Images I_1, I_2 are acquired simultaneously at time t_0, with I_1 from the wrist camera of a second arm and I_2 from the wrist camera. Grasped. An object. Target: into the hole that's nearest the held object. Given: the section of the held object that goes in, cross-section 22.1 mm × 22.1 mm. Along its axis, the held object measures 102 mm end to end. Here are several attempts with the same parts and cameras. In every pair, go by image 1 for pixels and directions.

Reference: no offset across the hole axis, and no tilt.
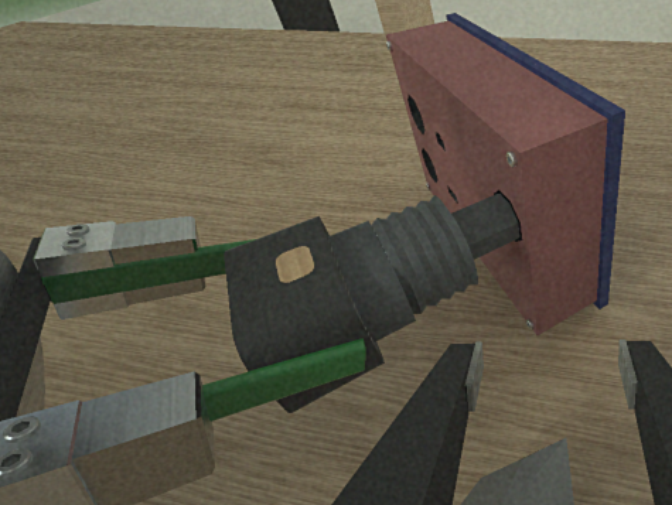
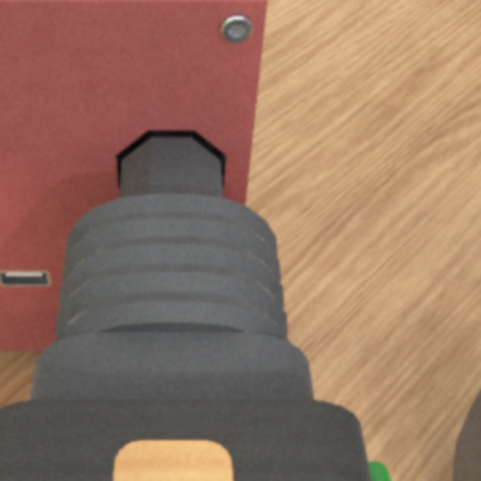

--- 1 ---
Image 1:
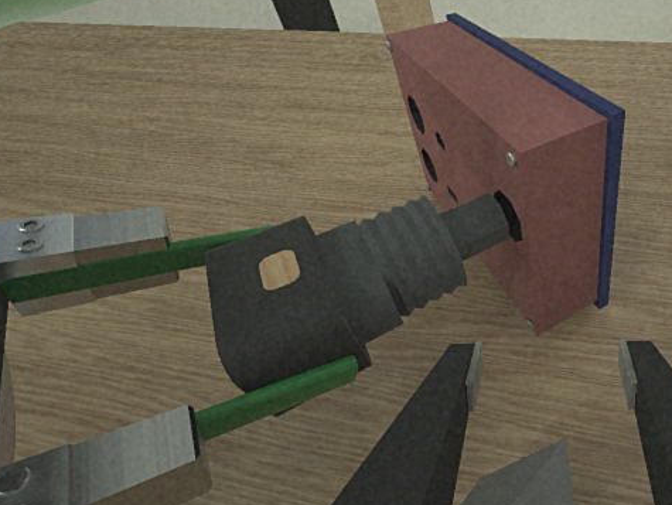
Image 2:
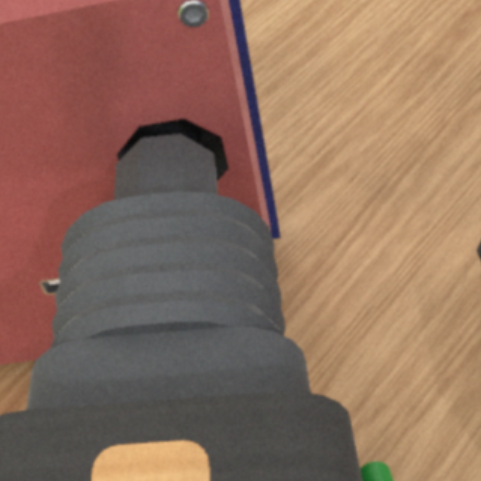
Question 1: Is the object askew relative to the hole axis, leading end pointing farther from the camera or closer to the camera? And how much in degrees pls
closer, 0.1°
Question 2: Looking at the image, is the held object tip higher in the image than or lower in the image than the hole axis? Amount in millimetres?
higher, 2 mm
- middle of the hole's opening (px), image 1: [507, 216]
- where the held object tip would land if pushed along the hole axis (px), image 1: [506, 212]

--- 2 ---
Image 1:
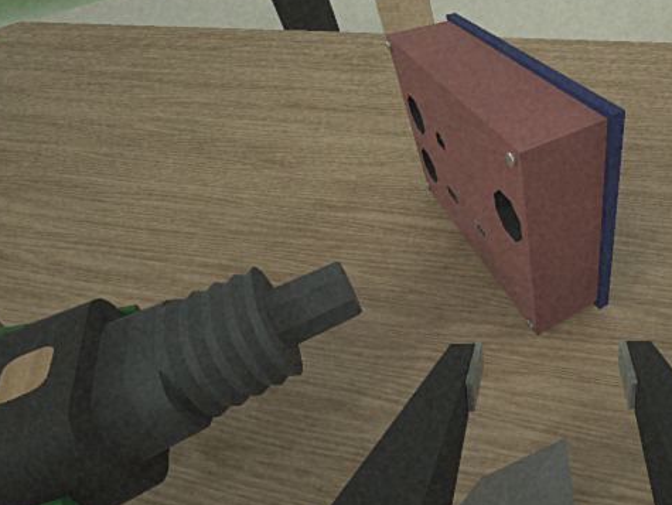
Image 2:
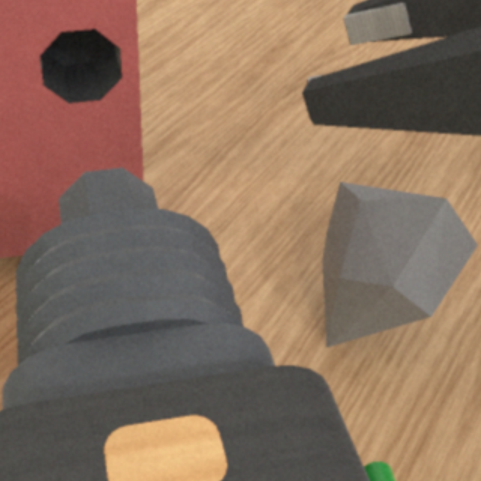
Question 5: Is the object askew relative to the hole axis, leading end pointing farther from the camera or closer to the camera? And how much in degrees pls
0.0°
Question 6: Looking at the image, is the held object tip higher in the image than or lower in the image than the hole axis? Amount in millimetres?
0 mm
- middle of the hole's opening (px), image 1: [507, 216]
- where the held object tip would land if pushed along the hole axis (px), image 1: [507, 215]

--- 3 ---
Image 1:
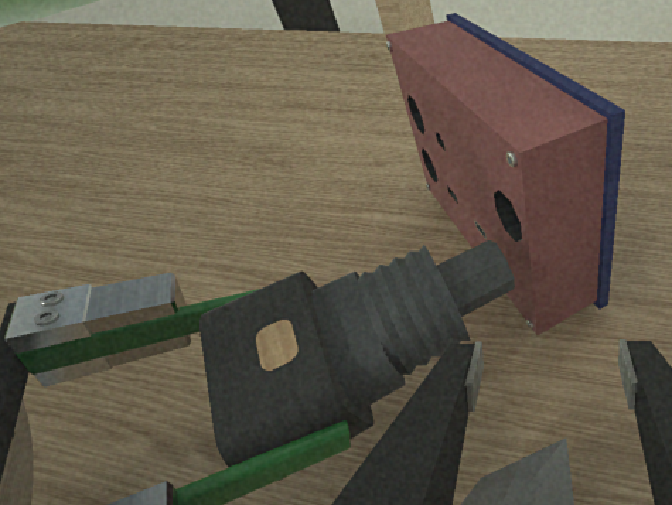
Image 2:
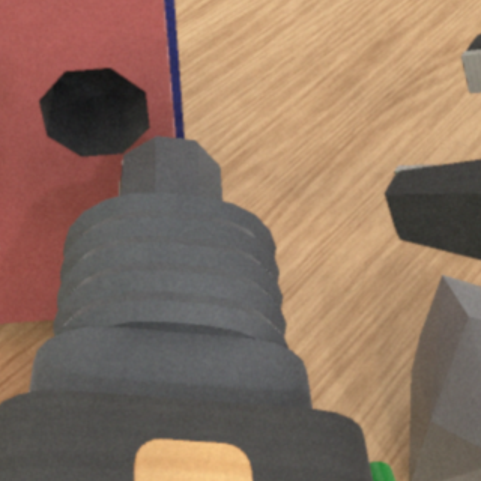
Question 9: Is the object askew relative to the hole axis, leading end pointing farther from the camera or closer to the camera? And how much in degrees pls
closer, 3.8°
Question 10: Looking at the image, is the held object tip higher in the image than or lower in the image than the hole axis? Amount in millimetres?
lower, 18 mm
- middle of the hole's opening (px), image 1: [507, 216]
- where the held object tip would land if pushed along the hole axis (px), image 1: [527, 251]
